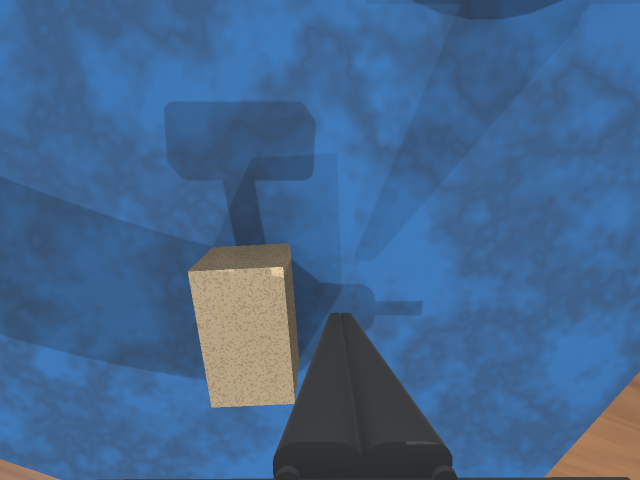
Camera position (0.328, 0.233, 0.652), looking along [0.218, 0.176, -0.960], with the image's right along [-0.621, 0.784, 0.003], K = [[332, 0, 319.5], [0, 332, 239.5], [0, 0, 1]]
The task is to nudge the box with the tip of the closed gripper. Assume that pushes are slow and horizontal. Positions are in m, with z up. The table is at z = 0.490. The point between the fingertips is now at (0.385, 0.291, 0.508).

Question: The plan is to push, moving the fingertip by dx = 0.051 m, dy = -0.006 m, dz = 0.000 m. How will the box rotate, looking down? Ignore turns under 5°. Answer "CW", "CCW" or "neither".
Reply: CW

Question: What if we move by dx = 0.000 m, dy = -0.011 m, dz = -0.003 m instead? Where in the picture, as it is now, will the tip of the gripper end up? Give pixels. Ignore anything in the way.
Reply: (322, 300)

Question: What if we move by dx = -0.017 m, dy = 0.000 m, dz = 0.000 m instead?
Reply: (363, 290)

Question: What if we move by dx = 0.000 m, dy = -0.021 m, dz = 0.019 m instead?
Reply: (303, 311)
